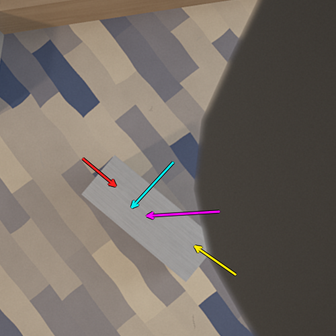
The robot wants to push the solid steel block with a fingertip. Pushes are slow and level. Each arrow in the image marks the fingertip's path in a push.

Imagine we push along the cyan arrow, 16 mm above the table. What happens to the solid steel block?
It slides, and turns counterclockwise by about 30° (seen from above).
